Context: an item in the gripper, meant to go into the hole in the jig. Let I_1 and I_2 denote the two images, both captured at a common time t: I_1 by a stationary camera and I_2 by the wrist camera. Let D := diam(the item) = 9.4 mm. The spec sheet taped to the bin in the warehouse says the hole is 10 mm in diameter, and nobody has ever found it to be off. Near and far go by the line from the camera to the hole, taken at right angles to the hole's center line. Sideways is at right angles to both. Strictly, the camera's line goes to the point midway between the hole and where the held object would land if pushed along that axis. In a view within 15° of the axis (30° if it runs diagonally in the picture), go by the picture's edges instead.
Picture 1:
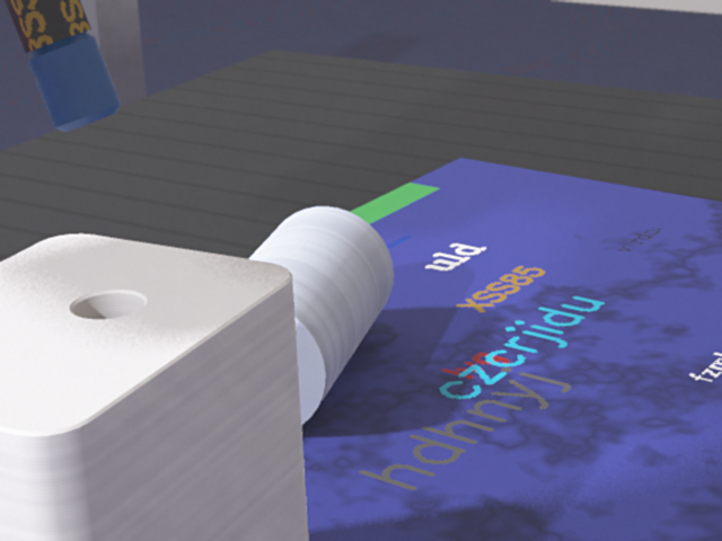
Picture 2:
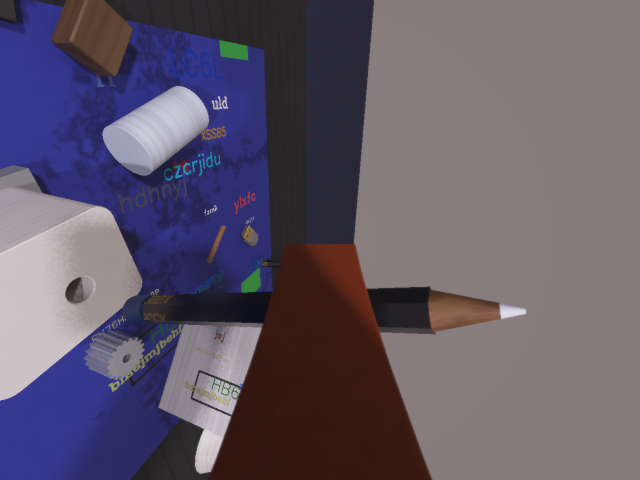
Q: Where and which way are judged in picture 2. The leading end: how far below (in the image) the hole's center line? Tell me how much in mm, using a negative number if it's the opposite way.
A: 0.1
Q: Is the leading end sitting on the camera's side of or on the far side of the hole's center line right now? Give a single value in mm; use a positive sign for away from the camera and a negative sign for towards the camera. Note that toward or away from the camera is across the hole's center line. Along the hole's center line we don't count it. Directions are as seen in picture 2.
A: 0.3
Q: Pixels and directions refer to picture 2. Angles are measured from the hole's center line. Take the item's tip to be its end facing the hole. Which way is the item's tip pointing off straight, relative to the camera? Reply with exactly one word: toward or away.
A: away
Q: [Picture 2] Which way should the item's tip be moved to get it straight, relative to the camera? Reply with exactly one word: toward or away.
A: toward
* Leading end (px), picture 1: (90,122)
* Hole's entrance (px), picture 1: (108,304)
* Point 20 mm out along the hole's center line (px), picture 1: (93,168)
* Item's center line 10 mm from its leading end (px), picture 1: (62,51)
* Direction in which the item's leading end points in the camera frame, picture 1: [0.34, 0.92, 0.18]
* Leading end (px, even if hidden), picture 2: (134,309)
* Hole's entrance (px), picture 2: (81,290)
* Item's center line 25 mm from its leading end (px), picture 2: (182,309)
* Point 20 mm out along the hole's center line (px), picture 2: (120,304)
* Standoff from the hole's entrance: 26.5 mm
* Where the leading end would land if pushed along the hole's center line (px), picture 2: (81,290)
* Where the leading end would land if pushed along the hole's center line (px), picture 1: (110,304)
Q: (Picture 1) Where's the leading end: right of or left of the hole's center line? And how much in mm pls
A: 0.3 mm right
